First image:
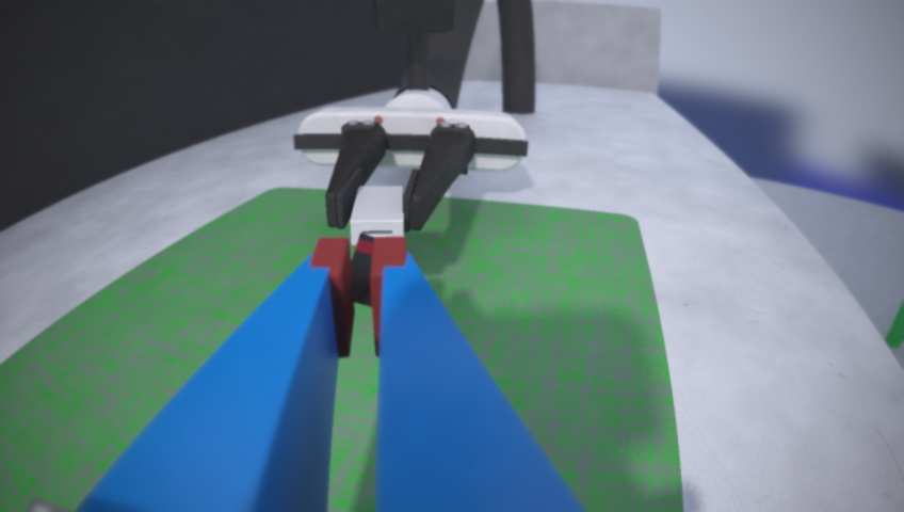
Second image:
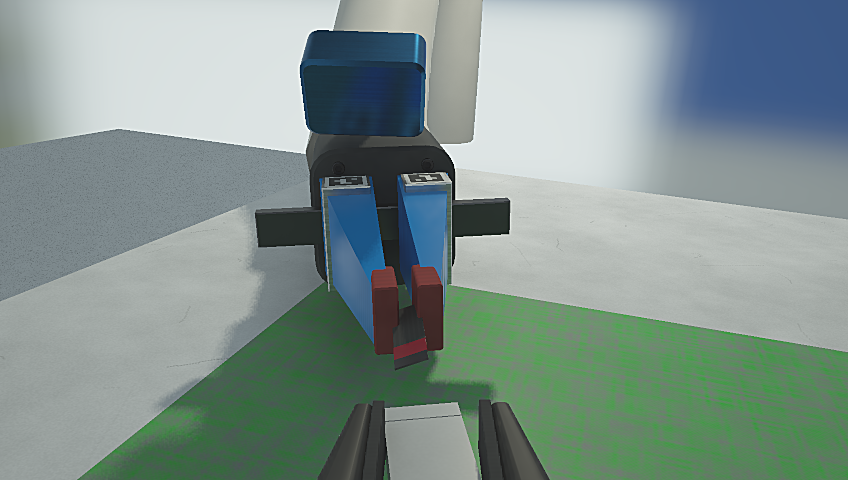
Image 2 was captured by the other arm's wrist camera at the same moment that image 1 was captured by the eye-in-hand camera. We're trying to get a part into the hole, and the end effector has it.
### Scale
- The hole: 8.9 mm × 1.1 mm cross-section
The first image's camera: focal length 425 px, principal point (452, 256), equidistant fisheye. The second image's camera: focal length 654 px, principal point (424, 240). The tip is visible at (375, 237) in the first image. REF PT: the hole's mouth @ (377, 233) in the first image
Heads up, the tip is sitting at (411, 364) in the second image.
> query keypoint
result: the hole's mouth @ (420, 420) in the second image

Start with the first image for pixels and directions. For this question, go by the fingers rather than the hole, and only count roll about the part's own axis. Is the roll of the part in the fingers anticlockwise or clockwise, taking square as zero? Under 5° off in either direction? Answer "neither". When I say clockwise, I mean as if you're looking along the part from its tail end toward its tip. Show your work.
Across its tip, its midline runs from (359, 233) to (390, 242)
Square in the fingers, that would run from (359, 237) to (390, 238)
So it's rolled about 18° clockwise
Answer: Clockwise
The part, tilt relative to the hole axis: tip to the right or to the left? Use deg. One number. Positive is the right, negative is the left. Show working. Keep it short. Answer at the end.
Tip at (375, 237)
30 mm back along its center line: (361, 300)
If it were straight, that would be at (369, 301)
The difference has a component of 8.3 px to the left
At about 5.02 px/mm, that's 8.3 / 5.02 = 1.7 mm
Its tail end leans asin(1.7 / 30) = 3° that way, so its tip points to the right
Answer: 3
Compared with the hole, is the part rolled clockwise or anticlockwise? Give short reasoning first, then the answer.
Across its tip, its midline runs from (359, 233) to (390, 242)
Matched to the hole, that would run from (359, 237) to (390, 238)
So it's rolled about 18° clockwise
Answer: Clockwise
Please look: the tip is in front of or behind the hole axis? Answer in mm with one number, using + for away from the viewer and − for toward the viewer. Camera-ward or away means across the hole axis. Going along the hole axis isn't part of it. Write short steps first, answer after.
The first image: tip at (375, 237), hole at (377, 233)
The second image: tip at (411, 364), hole at (420, 420)
Let g be the gap along the axis, d the offset away from the first image's camera, and s the offset to the right in the first image
s ≈ -0.5 mm
In the first image it looks 1.3 mm out along the axis: 0.41 g + 0.91 d = 1.3
In the second image it looks 12.8 mm out along the axis: 0.57 g - 0.82 d + 0.03 s = 12.8
Solving: g = 14.9 mm, d = -5.3 mm
Answer: -5.3
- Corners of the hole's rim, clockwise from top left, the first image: (362, 231), (392, 231), (392, 234), (362, 235)
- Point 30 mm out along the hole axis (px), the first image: (372, 285)
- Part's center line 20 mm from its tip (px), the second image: (407, 325)
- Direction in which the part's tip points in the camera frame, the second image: [0.07, 0.32, -0.94]
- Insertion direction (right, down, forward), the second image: [0.12, 0.32, -0.94]
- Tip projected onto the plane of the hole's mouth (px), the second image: (419, 399)
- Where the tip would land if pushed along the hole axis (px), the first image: (377, 216)
